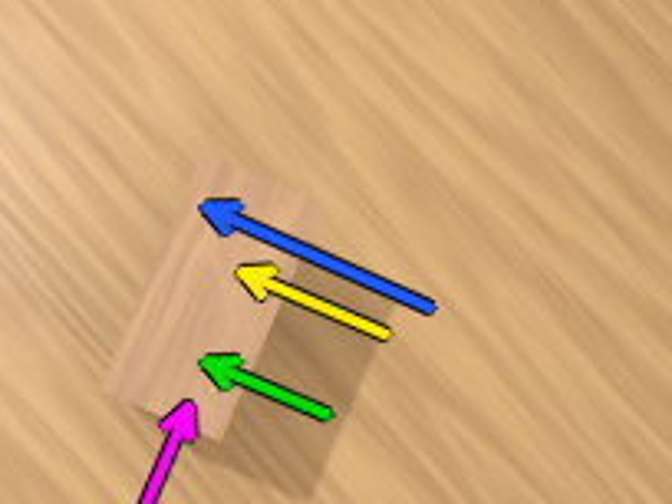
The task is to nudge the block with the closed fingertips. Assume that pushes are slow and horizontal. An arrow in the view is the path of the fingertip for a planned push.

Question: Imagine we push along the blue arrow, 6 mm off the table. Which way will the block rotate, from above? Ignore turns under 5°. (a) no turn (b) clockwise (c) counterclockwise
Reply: c
